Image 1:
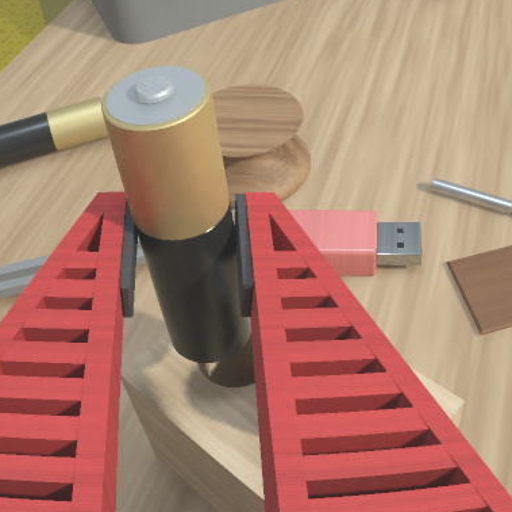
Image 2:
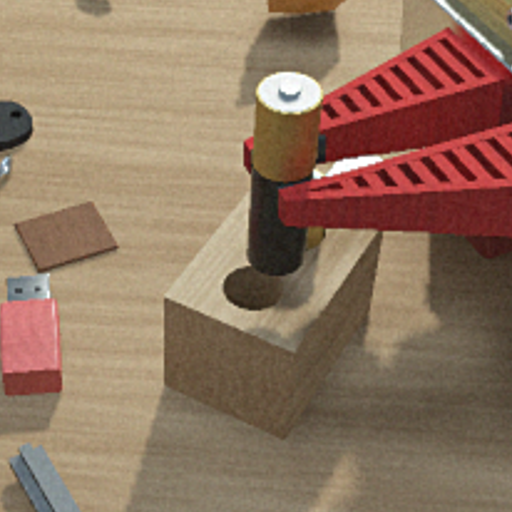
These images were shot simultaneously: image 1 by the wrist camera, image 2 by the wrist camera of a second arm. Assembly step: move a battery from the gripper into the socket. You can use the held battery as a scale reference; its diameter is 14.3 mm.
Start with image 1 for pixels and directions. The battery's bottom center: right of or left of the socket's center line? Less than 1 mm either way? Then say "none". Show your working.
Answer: Bottom at (210, 330), socket at (237, 353)
Gap along the axis ≈ 13.3 mm
Pushed straight in, it lands at (221, 372)
Its miss has a component of 19.8 px left
Scale that way ≈ 5.31 px/mm
Offset = 19.8 / 5.31 = 3.7 mm
=> left
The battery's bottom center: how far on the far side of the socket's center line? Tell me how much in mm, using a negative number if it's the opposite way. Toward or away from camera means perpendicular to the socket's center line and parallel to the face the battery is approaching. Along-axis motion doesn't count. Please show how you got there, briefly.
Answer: Image 1: bottom at (210, 330), socket at (237, 353)
Image 2: bottom at (275, 256), socket at (253, 287)
Let g be the gap along the axis, d the offset away from image 1's camera, and s the offset to the right in image 1
s ≈ -3.7 mm
In image 1 it looks 4.8 mm out along the axis: 0.58 g + 0.82 d + 0.02 s = 4.8
In image 2 it looks 8.1 mm out along the axis: 0.69 g - 0.38 d + 0.62 s = 8.1
Solving: g = 13.2 mm, d = -3.4 mm
=> -3.4
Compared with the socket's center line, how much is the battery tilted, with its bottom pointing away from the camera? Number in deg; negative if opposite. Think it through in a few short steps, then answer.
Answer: Bottom at (210, 330)
50 mm back along its center line: (154, 93)
If it were straight, that would be at (154, 93)
The difference has a component of 0.0 px farther from the camera
At about 4.33 px/mm, that's 0.0 / 4.33 = 0.0 mm
Its top leans asin(0.0 / 50) = 0° that way
=> 0
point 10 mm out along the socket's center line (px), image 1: (230, 322)
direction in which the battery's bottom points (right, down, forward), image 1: [0.11, 0.79, 0.60]
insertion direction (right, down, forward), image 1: [0.11, 0.79, 0.60]
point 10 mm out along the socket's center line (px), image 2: (255, 260)
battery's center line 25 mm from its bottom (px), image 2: (282, 179)
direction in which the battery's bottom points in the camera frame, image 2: [0.00, 0.66, 0.76]
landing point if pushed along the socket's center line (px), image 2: (272, 293)
